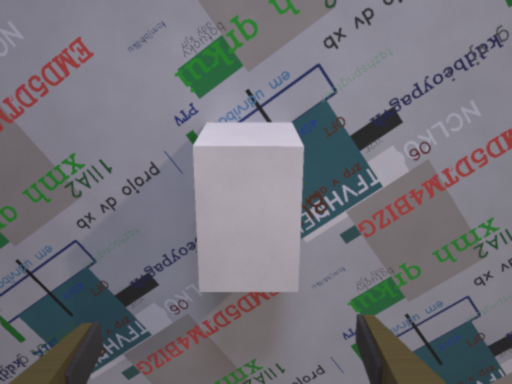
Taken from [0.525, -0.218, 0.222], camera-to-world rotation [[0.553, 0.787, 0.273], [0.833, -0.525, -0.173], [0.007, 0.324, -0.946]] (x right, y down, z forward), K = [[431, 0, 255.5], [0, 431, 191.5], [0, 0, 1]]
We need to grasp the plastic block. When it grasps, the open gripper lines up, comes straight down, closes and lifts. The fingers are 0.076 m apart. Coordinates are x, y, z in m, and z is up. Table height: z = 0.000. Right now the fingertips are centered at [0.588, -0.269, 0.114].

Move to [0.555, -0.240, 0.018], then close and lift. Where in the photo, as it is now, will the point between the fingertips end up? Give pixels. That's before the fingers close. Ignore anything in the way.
[250, 127]

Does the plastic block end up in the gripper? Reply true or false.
true
